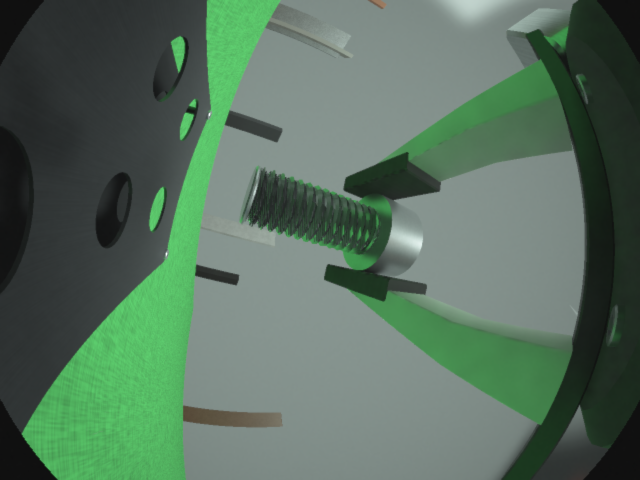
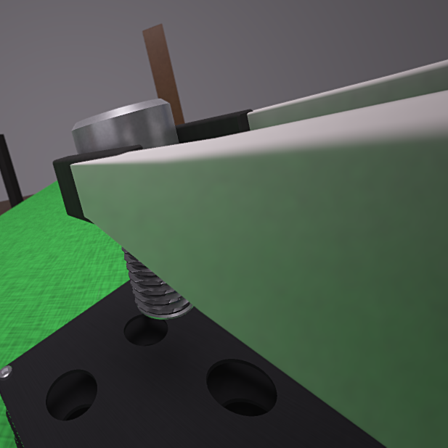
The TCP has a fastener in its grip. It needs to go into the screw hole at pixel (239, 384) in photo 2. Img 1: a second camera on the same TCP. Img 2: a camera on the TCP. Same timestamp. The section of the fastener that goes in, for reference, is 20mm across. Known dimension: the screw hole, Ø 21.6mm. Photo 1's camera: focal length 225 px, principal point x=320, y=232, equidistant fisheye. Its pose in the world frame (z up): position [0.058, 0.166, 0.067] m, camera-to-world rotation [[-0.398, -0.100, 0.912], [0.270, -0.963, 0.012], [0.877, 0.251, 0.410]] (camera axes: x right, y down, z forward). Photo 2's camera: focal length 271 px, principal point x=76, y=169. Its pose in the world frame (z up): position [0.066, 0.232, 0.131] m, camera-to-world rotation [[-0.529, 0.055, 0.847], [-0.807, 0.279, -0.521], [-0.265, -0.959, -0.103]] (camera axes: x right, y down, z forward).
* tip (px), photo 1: x=247, y=193
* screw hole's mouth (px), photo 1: x=115, y=210
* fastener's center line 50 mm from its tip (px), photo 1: x=372, y=233
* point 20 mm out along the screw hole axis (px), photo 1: x=175, y=228
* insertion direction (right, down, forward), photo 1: [-0.88, -0.25, -0.41]
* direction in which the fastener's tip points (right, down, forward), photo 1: [-0.88, -0.25, -0.41]
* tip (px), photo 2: x=165, y=300
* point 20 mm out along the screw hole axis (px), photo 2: x=227, y=333
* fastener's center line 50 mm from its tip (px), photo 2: x=129, y=158
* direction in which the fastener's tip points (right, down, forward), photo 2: [0.26, 0.96, 0.10]
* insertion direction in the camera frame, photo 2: [0.26, 0.96, 0.10]
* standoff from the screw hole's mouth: 3.74 cm
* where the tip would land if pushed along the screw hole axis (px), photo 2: x=189, y=397
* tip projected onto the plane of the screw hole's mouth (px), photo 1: x=141, y=163
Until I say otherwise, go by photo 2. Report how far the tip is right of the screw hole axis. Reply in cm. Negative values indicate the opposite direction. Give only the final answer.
-1.72
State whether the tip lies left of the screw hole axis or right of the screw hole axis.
left
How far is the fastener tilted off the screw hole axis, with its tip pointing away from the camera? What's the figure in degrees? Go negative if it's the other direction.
0
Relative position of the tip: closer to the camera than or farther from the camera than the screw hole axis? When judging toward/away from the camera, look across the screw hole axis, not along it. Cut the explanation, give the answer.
closer
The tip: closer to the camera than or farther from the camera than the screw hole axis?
closer
